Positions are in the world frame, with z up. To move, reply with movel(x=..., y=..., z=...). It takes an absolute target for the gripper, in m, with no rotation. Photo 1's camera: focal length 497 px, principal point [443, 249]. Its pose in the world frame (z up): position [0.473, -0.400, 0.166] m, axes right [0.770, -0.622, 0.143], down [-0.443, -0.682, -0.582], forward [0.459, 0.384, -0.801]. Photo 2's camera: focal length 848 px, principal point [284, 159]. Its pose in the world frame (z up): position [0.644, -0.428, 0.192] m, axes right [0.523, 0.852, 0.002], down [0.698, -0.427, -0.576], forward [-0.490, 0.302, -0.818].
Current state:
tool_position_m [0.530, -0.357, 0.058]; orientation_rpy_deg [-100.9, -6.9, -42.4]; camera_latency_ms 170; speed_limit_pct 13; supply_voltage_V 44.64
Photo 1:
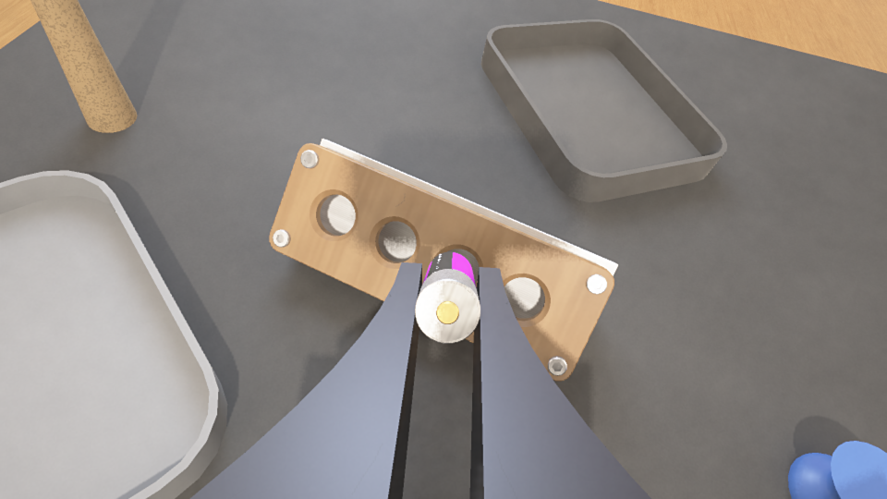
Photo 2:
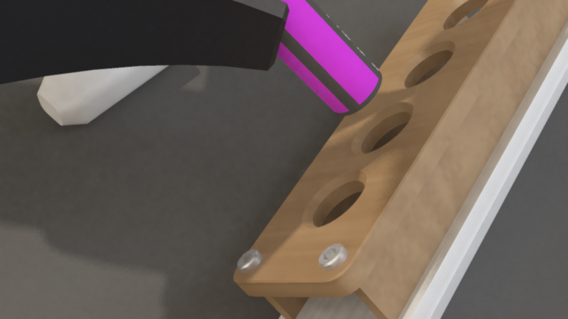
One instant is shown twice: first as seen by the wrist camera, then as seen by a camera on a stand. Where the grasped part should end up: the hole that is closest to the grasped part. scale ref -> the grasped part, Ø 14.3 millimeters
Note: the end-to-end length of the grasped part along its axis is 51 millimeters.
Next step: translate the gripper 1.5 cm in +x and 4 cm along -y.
movel(x=0.545, y=-0.397, z=0.058)
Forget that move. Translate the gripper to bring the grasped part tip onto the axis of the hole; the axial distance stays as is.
movel(x=0.530, y=-0.358, z=0.058)
